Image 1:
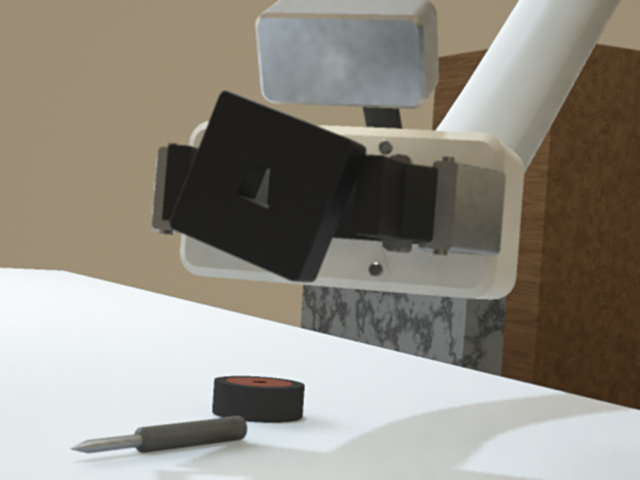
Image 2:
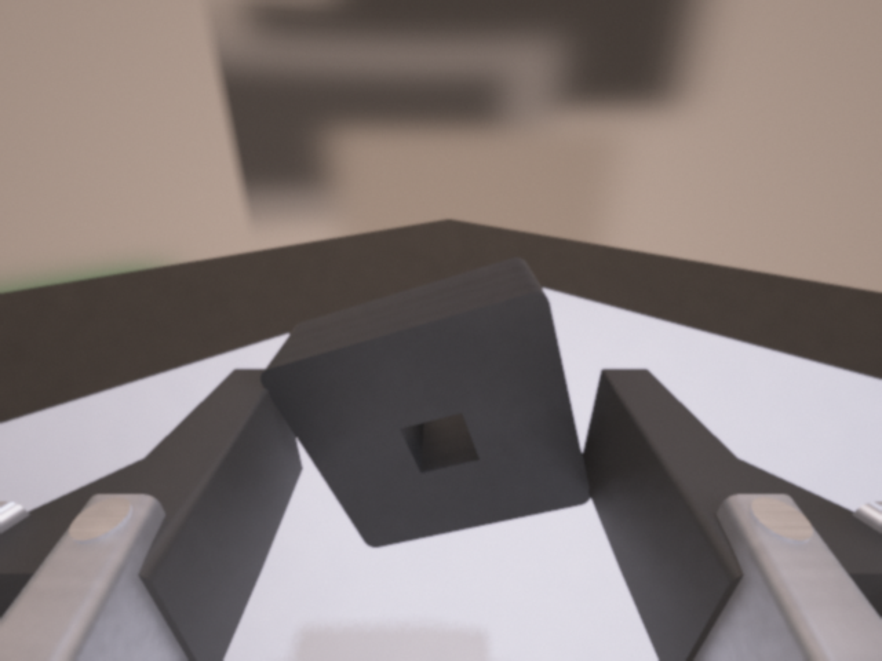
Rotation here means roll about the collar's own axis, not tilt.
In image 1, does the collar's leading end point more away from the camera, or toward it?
toward

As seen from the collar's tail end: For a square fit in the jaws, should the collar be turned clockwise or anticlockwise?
clockwise

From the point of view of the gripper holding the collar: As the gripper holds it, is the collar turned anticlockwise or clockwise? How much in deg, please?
18° anticlockwise

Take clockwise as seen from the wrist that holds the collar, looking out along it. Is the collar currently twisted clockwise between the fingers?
no
